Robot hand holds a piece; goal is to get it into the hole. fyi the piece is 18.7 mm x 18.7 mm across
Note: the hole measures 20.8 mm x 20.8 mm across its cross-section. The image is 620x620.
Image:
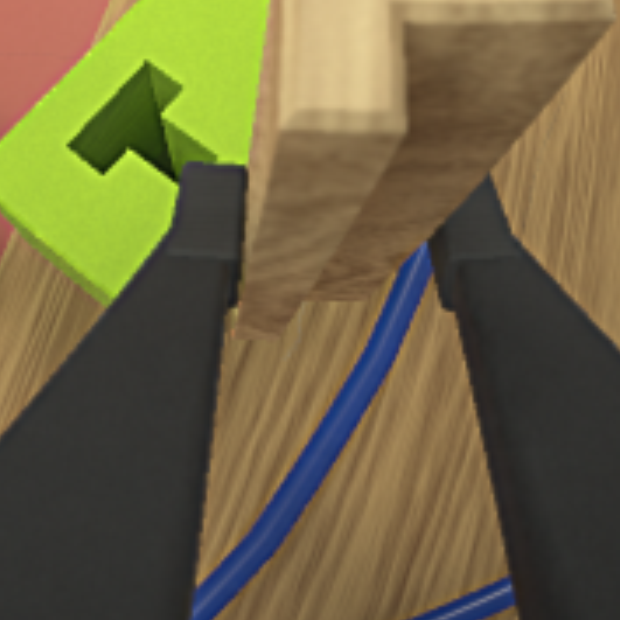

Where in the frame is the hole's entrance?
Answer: (154, 138)
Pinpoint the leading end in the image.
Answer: (300, 282)
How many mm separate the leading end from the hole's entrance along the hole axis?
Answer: 8 mm
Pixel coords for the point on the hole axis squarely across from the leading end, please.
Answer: (149, 122)
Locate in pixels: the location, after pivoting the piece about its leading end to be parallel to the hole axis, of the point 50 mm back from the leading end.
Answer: (322, 197)
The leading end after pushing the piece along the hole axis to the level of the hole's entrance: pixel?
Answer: (298, 290)
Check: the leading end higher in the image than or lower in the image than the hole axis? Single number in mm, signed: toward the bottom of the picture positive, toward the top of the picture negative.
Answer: 26
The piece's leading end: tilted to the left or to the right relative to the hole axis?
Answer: Left
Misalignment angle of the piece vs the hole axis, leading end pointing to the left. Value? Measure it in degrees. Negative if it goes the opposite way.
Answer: 2
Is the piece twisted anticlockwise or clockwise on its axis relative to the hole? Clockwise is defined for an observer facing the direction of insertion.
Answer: Anticlockwise
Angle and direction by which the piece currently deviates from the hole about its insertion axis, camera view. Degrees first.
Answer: 34° counterclockwise
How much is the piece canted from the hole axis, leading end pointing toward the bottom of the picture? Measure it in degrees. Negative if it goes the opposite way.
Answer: -1
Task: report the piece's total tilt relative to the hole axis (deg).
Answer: 2 degrees
